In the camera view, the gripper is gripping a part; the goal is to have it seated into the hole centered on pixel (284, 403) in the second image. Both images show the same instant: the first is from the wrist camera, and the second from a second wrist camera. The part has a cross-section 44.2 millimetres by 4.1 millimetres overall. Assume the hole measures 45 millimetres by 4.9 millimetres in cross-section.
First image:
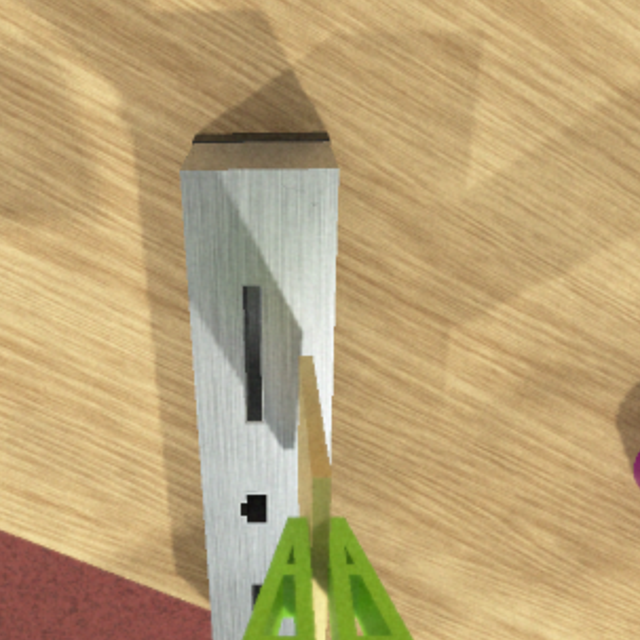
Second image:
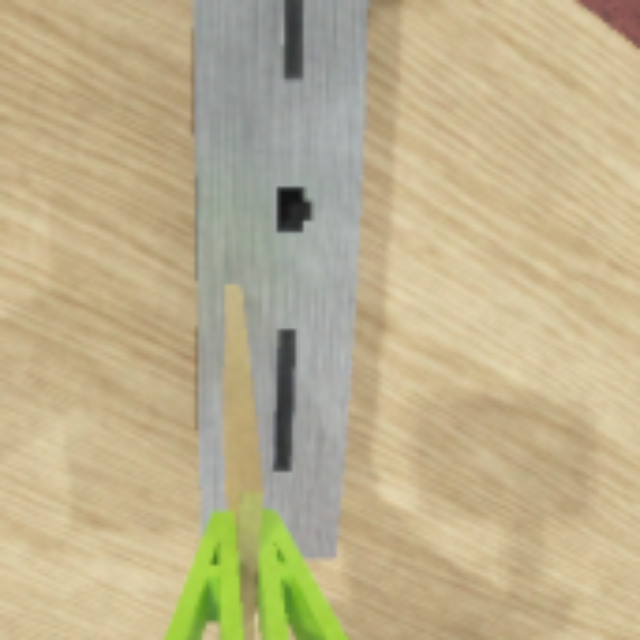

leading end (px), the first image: (304,424)
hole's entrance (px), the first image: (252,357)
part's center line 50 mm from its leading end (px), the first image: (312,498)
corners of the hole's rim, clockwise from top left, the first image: (242,286), (259,286), (262,422), (247,422)
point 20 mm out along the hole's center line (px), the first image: (251,385)
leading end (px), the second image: (231,360)
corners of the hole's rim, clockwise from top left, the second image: (278,330), (296,330), (290,471), (274,472)
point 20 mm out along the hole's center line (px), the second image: (291,437)
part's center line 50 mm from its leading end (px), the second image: (239,474)
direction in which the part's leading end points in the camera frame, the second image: [0.00, -0.59, 0.81]
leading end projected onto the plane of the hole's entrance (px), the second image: (230,345)
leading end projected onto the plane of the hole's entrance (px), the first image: (303,409)

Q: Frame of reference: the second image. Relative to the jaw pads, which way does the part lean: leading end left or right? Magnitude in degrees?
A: left, 0.1°

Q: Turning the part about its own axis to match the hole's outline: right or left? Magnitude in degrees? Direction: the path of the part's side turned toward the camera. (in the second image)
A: left, 0.7°

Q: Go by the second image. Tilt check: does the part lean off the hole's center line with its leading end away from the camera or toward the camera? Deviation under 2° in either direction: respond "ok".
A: toward

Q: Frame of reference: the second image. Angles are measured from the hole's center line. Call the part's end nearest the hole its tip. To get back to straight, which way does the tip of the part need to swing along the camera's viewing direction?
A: Away from the camera

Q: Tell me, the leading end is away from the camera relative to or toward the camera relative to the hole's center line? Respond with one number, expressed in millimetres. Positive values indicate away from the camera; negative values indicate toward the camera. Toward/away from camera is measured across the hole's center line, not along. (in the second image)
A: -20.4

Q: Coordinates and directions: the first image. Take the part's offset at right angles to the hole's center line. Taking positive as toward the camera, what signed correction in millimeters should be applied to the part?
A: +18.2 mm
